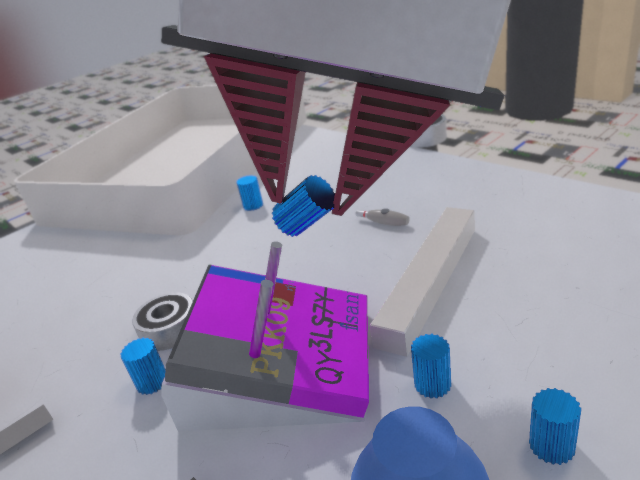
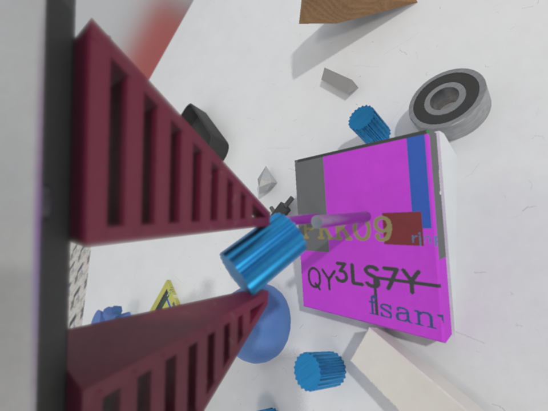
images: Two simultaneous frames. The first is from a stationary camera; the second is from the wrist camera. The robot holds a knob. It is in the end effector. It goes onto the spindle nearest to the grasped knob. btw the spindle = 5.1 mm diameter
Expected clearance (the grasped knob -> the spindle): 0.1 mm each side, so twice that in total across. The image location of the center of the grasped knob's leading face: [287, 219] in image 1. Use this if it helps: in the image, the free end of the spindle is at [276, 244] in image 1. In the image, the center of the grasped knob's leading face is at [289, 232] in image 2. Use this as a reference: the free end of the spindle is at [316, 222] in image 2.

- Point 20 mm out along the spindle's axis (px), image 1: [283, 206]
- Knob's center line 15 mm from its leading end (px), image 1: [308, 202]
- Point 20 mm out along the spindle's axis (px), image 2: [280, 226]
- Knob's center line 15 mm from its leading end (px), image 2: [255, 258]
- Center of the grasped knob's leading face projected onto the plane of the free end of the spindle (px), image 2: [314, 229]
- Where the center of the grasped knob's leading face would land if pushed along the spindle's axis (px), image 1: [282, 247]

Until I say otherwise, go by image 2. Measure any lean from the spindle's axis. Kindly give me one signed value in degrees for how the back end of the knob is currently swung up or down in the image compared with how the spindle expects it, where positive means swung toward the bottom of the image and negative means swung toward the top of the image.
+28°

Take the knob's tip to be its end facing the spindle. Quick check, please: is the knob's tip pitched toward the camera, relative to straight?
Yes

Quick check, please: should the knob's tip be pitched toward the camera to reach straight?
No
